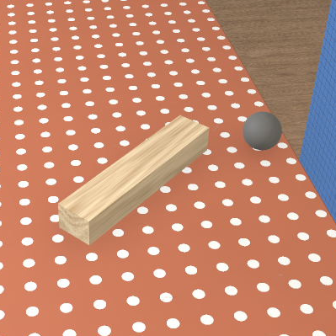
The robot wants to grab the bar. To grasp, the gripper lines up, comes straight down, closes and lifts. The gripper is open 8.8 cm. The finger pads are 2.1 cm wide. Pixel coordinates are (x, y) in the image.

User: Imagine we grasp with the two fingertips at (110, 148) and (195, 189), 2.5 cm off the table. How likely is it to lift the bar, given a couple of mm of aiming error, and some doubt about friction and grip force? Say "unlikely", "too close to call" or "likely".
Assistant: too close to call
